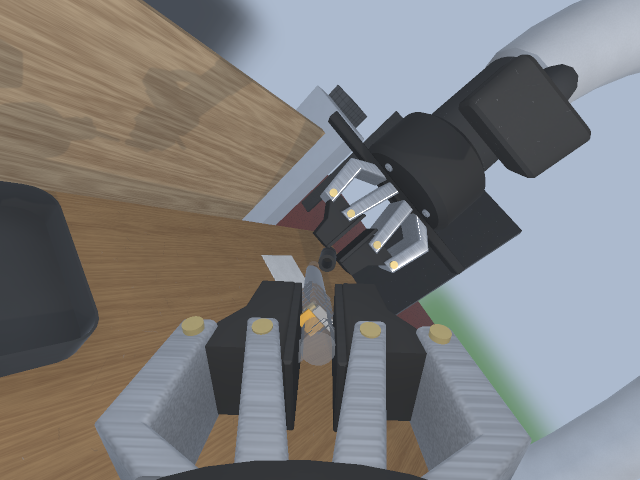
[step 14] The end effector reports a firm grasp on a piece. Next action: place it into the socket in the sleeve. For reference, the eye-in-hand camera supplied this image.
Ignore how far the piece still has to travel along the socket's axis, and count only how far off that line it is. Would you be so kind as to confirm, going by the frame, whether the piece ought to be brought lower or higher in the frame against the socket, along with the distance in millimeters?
Lower, 1.2 mm
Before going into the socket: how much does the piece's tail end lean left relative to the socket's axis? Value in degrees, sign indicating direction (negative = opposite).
-6
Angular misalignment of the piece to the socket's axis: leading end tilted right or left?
Left
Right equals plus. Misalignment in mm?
-6.3 mm
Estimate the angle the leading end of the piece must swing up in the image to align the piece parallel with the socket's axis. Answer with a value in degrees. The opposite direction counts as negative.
1
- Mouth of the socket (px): (326, 263)
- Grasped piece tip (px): (313, 265)
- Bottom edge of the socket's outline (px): (326, 268)
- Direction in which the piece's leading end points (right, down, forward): [-0.03, -0.15, 0.99]
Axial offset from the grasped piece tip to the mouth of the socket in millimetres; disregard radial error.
Can't tell exactly when looking along the axis: probably 0 to 15 mm. A side view would help.
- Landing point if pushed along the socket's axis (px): (315, 260)
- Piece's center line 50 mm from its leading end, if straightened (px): (301, 301)
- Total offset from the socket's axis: 6.4 mm
